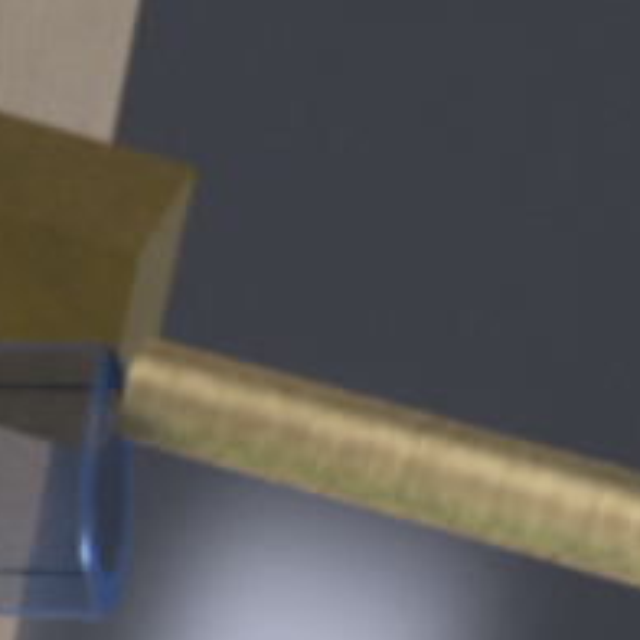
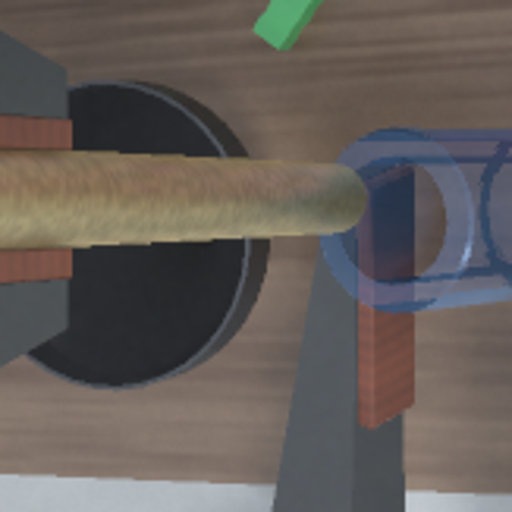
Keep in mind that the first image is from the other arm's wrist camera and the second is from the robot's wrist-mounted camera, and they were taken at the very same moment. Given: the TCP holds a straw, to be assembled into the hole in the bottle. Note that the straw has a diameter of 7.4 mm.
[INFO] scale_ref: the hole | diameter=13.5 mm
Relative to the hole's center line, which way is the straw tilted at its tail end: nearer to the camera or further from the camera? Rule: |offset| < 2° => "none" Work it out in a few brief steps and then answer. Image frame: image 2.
If it were straight, the straw would be seen about 35° from end-on
It's seen about 20° from end-on
Its tail end leans 35 - 20 = 15° nearer to the camera, so its tip points further from the camera
So: Nearer

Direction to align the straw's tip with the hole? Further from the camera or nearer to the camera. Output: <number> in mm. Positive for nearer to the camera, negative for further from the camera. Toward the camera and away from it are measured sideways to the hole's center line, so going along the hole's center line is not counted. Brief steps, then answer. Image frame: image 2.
Image 2: tip at (333, 198), hole at (391, 220)
Image 1: tip at (131, 385), hole at (110, 481)
Let g be the gap along the axis, d the offset away from image 2's camera, and s the offset downward in image 2
s ≈ -2.6 mm
In image 2 it looks 5.9 mm out along the axis: 0.55 g + 0.83 d + 0.01 s = 5.9
In image 1 it looks 1.3 mm out along the axis: 0.99 g - 0.04 d - 0.16 s = 1.3
Solving: g = 1.2 mm, d = 6.4 mm
So: +6.4

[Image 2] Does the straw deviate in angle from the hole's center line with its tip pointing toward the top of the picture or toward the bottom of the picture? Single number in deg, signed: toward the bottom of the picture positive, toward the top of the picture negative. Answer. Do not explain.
0
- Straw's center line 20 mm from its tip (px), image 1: (406, 463)
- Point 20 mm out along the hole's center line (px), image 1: (399, 487)
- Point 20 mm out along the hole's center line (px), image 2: (275, 226)
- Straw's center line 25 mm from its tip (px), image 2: (243, 198)
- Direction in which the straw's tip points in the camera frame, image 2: [0.45, -0.01, 0.89]
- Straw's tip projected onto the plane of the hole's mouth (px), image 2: (339, 198)
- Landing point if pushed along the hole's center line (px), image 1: (115, 385)
